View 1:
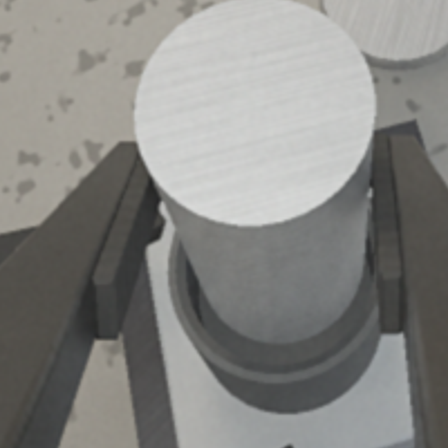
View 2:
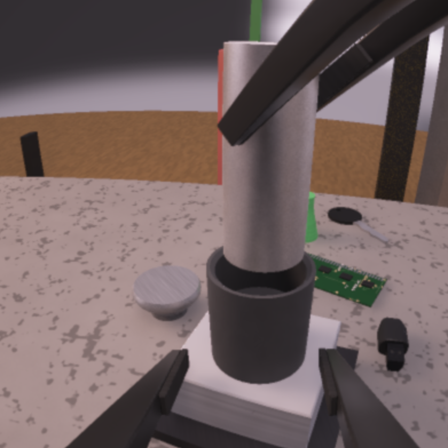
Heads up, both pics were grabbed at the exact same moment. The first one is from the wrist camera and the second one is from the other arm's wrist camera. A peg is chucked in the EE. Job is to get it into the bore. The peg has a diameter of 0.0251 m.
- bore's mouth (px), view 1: [279, 261]
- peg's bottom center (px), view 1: [281, 255]
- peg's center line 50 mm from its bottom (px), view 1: [262, 142]
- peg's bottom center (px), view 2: [263, 250]
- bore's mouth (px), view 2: [261, 264]
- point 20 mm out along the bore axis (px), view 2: [263, 207]
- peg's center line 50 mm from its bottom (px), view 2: [270, 86]
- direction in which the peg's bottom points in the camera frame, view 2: [-0.06, 0.85, 0.52]
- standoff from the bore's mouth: 5.3 mm
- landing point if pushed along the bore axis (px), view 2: [263, 264]
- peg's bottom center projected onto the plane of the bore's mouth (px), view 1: [283, 264]

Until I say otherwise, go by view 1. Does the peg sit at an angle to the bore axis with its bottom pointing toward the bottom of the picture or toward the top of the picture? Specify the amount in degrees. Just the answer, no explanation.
0°

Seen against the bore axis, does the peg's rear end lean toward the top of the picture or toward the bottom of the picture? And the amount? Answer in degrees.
0°

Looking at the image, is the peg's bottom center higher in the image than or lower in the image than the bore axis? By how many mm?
lower, 0.4 mm

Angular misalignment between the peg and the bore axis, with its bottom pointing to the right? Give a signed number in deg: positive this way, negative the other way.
0
